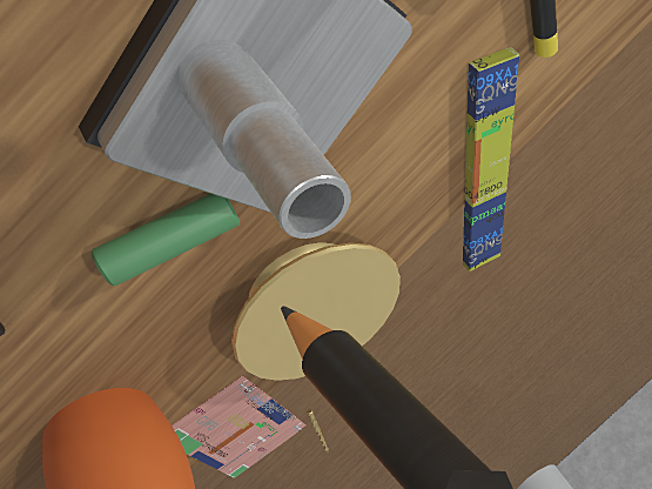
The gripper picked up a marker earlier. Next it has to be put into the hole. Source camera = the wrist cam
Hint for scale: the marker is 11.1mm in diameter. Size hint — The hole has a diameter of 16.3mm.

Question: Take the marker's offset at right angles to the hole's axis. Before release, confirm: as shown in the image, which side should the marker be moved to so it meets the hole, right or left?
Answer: Right
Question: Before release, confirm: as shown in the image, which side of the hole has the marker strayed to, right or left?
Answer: Left
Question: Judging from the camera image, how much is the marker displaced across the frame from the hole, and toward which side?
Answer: 19.2 mm toward the left
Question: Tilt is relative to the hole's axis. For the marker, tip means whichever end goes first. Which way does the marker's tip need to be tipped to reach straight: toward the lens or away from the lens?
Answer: Toward the lens, by 14°.
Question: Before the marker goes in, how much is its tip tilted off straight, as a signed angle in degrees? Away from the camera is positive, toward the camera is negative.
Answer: +14°
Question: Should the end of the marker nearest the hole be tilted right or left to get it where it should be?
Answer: right
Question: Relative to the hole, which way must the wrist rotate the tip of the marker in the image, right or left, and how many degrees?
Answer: Right, 8 degrees
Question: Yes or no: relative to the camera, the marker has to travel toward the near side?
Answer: No
